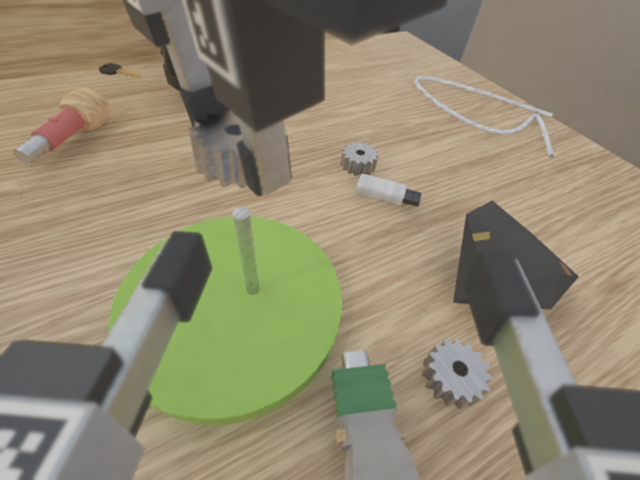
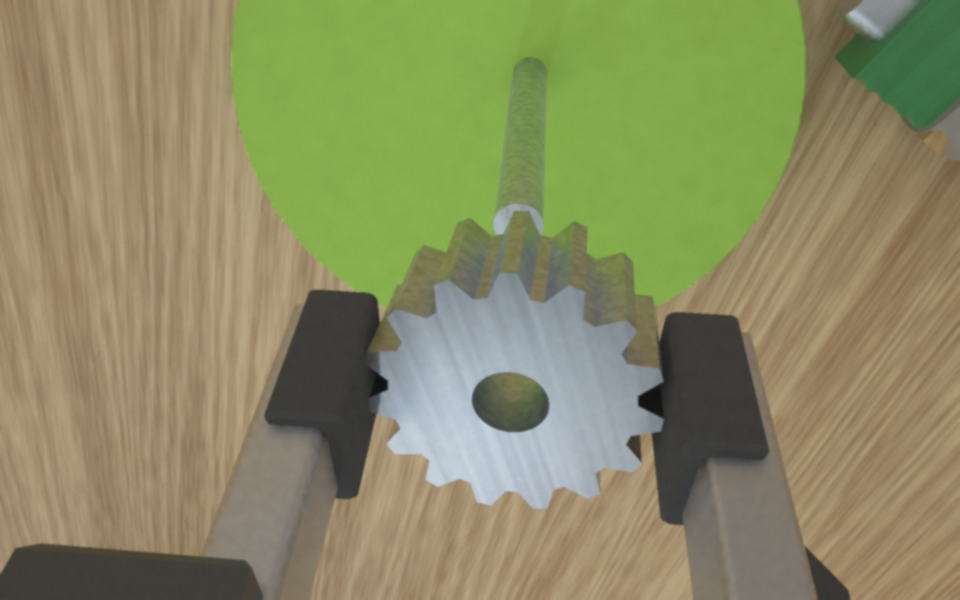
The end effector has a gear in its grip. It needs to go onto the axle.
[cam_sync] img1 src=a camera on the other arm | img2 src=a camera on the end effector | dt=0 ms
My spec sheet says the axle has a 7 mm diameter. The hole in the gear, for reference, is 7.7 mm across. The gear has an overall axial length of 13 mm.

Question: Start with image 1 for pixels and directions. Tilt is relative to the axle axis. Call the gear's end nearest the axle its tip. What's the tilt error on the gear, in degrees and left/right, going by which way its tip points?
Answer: 2° left
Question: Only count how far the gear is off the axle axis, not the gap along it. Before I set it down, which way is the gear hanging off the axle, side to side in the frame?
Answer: Right
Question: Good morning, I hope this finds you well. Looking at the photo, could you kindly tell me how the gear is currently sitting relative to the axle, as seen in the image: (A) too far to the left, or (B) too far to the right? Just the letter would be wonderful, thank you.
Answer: B
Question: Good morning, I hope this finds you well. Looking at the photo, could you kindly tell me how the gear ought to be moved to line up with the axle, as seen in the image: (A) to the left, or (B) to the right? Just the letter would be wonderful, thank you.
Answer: A
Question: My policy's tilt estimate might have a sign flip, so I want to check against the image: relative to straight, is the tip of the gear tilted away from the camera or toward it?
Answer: The tip is tilted toward the camera.
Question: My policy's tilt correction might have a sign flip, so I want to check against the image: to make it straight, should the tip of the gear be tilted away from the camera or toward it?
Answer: The tip should be tilted away from the camera.
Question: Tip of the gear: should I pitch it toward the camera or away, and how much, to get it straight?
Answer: Away, 5°
